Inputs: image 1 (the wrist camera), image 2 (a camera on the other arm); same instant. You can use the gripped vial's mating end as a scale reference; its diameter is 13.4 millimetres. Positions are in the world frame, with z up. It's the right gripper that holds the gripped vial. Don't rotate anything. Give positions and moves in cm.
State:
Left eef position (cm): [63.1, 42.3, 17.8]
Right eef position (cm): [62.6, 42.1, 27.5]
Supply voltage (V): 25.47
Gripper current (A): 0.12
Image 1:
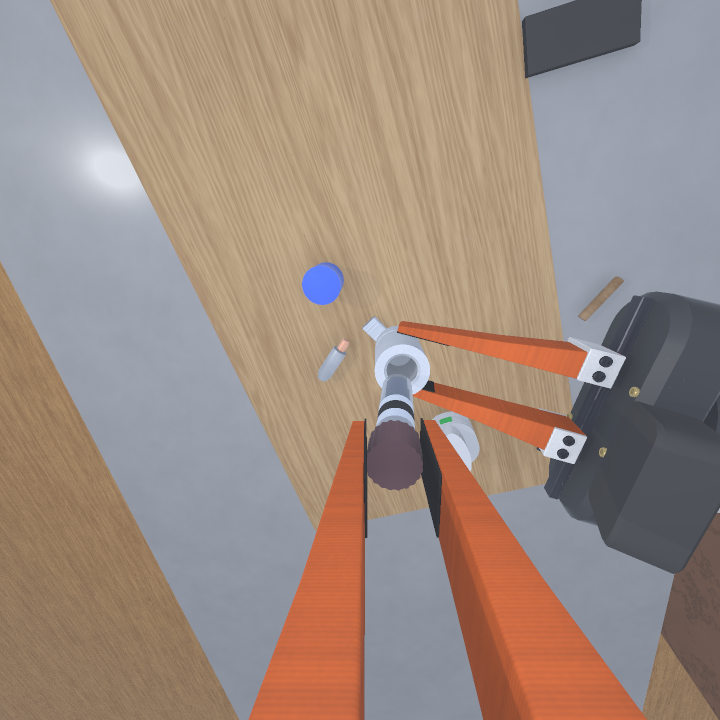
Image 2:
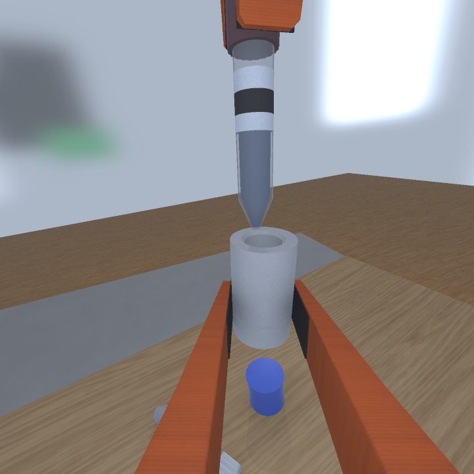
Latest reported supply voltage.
25.47 V
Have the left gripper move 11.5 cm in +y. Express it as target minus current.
[0.0, 11.5, 0.0]
